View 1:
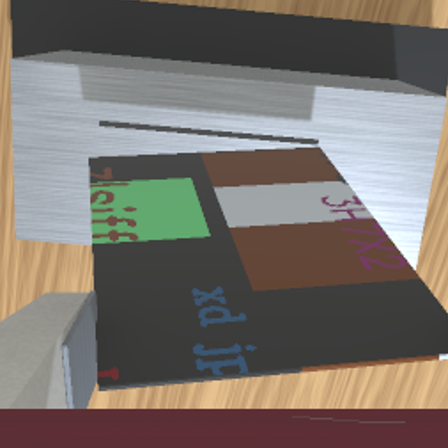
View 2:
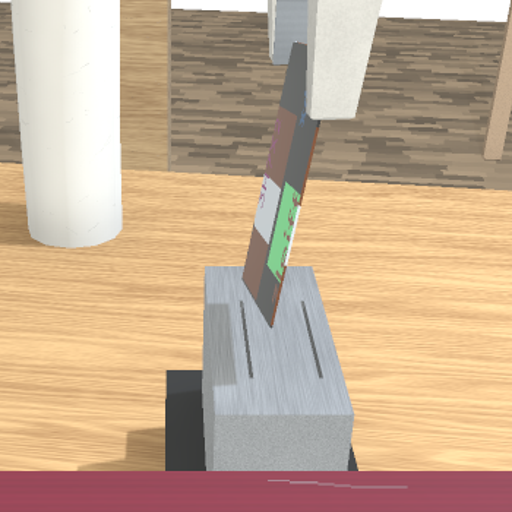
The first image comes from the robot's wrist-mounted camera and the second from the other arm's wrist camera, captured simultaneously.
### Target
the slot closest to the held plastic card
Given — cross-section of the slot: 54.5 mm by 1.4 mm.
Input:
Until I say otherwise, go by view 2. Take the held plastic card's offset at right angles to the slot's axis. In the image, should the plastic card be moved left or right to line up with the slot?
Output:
Left
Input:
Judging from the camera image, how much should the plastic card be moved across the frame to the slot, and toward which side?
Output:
2.8 mm toward the left
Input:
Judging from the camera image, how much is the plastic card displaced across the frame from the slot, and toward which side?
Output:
2.8 mm toward the right
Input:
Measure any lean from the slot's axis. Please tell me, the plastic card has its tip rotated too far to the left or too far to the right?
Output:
Too far to the left.
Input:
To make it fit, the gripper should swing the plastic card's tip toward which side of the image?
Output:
Right
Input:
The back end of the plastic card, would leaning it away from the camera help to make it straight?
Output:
No
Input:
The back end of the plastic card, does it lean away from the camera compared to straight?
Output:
Yes
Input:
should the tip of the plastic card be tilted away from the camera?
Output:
yes
